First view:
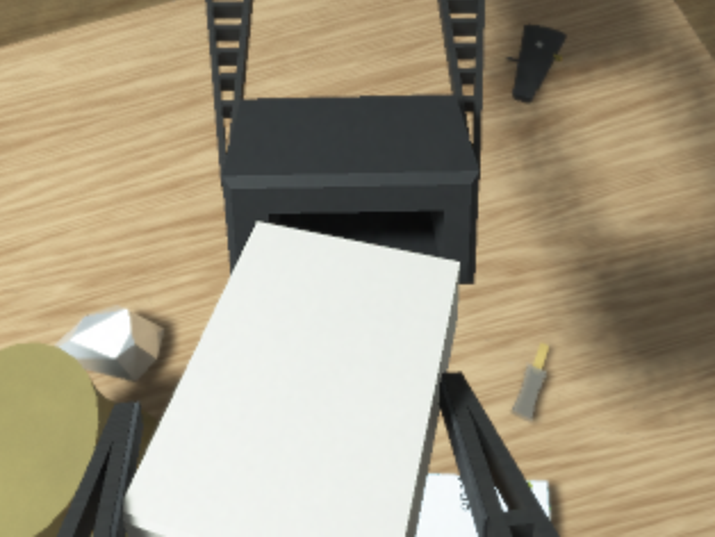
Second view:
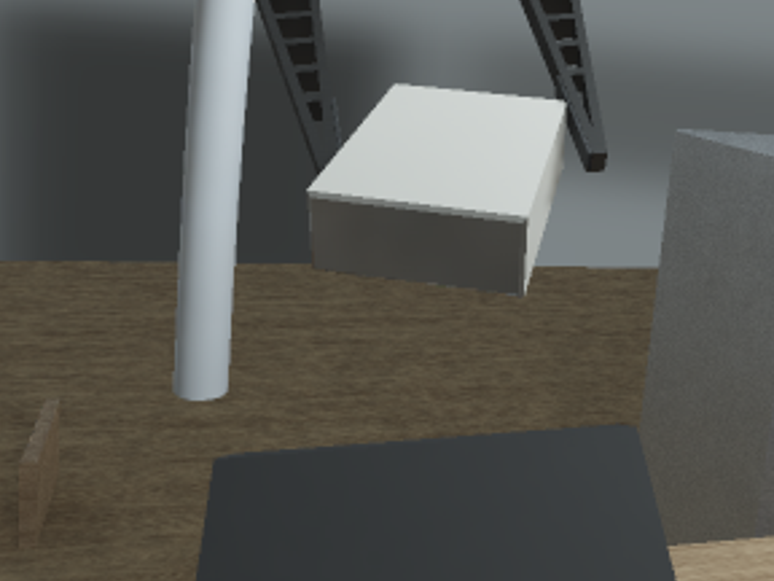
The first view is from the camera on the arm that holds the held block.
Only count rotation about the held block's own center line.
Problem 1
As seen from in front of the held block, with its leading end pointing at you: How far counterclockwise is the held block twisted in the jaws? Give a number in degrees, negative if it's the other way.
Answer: -4
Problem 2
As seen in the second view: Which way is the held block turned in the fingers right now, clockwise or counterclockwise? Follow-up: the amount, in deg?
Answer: clockwise, 4°
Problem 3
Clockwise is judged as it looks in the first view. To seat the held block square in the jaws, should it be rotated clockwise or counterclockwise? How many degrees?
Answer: clockwise, 4°
